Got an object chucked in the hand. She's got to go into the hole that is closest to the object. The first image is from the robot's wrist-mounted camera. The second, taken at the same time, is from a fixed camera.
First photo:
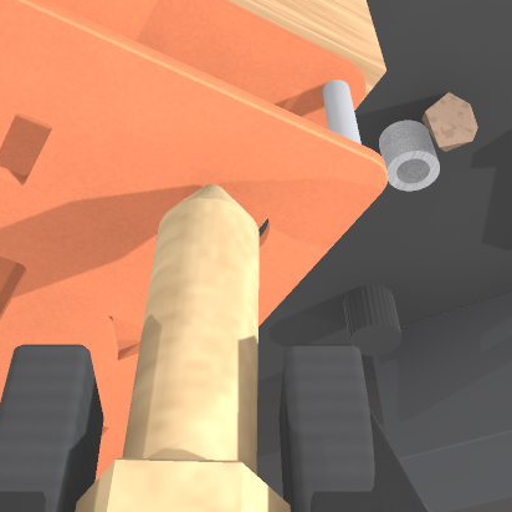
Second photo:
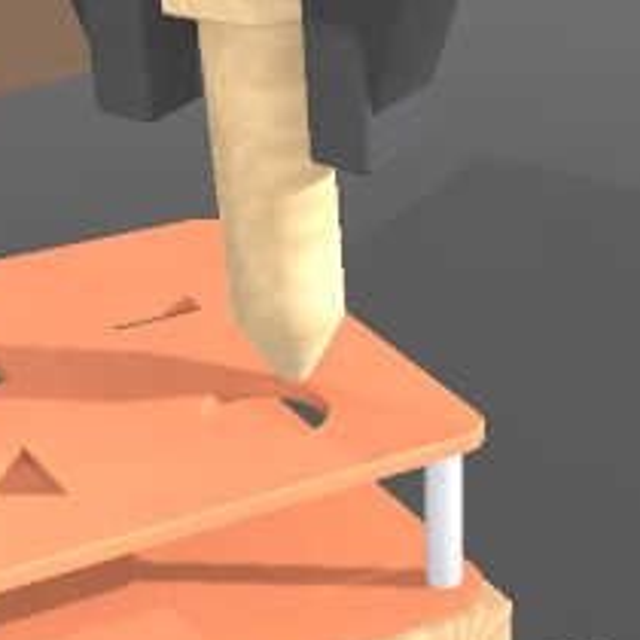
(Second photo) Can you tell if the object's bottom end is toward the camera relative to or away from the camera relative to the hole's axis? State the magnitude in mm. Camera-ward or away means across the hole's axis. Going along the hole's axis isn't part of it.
Away, 7.8 mm
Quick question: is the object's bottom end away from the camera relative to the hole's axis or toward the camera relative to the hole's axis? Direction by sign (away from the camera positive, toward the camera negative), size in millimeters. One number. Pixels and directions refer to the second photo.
7.8
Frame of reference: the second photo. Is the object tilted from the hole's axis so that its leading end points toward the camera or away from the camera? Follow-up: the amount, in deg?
Toward, 1°
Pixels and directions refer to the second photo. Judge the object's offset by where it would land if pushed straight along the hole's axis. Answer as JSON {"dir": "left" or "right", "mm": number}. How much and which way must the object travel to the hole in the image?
{"dir": "left", "mm": 4.3}
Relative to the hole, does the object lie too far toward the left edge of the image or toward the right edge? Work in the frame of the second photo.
It lies too far toward the right edge.
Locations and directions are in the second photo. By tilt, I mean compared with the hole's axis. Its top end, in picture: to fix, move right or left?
right
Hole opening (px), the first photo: (218, 227)
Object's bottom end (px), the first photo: (212, 194)
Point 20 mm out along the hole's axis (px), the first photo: (216, 324)
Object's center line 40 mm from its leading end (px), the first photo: (192, 424)
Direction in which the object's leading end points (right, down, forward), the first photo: [0.04, -0.64, 0.77]
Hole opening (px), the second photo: (264, 410)
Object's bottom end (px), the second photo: (293, 374)
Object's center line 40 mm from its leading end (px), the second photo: (266, 80)
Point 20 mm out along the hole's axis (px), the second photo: (254, 270)
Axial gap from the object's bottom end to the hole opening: 1.3 mm
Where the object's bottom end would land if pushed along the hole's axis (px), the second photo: (294, 382)
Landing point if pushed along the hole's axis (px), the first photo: (212, 188)
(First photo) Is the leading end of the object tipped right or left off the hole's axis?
Right
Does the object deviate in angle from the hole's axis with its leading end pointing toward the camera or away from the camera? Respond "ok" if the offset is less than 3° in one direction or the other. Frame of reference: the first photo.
ok
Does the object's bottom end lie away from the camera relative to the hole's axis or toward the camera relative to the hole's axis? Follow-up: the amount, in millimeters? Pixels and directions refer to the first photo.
Toward, 8.8 mm
